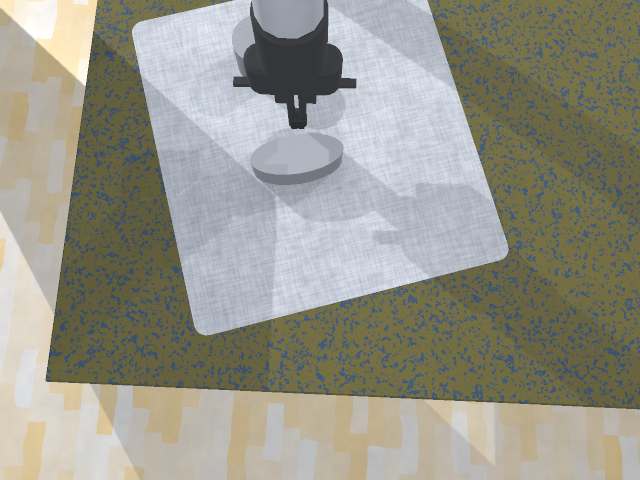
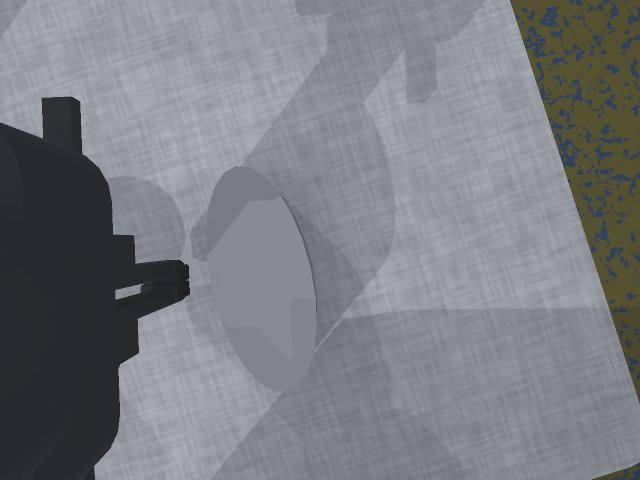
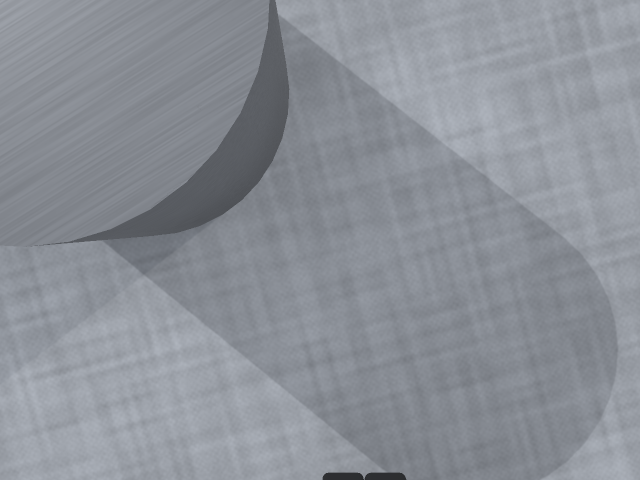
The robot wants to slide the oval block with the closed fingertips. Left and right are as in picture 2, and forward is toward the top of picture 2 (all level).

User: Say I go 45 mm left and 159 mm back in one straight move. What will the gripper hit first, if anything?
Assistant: Nothing
